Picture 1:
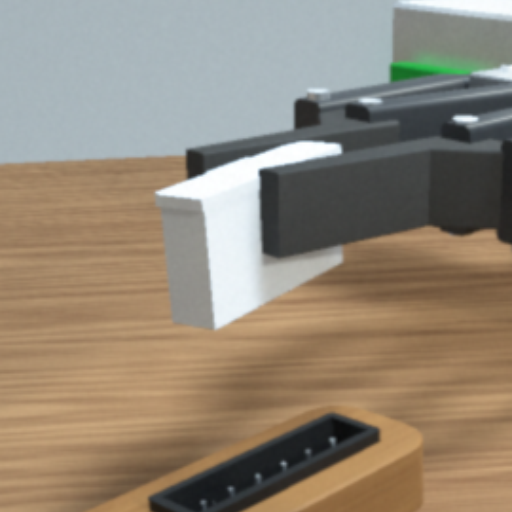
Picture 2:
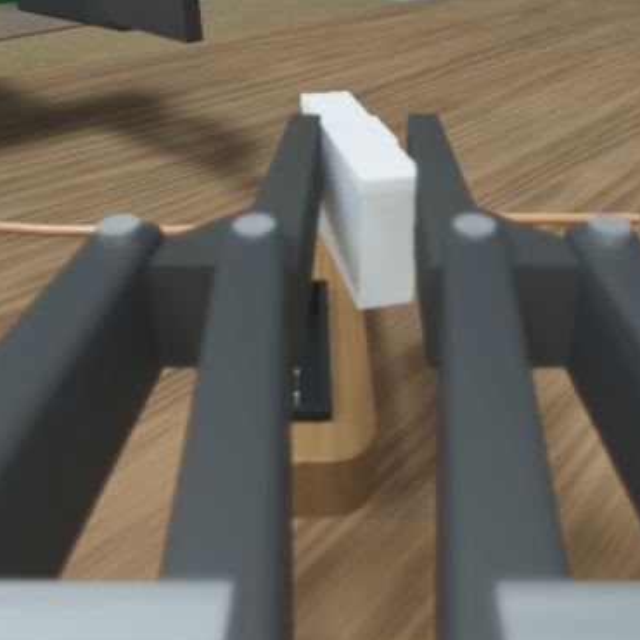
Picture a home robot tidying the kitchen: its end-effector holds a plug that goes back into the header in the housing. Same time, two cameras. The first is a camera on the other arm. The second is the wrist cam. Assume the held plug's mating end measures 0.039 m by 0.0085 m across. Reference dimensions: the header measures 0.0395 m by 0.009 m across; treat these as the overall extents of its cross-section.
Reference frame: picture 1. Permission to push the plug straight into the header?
Not yet. Twist the plug 13 deg clockwise, as seen from its rear end. Move the plug 1 mm left and 13 mm closer to the camera. Then slide it straight in.
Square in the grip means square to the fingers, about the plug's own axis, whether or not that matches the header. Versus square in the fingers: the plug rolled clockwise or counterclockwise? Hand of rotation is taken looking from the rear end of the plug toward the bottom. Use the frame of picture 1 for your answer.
counterclockwise
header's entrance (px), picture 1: [269, 461]
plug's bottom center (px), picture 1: [262, 291]
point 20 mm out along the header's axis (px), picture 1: [261, 350]
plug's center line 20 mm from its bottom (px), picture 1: [254, 176]
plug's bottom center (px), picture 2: [350, 245]
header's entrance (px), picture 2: [297, 336]
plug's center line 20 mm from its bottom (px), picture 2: [353, 137]
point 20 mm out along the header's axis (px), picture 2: [297, 247]
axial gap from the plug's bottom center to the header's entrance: 26 mm
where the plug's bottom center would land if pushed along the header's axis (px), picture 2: [347, 367]
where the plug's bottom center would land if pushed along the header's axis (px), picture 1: [272, 428]
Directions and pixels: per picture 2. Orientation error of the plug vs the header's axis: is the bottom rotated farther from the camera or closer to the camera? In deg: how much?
0 deg
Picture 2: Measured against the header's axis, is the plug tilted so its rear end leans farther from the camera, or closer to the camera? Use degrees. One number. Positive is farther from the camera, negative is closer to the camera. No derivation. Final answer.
0
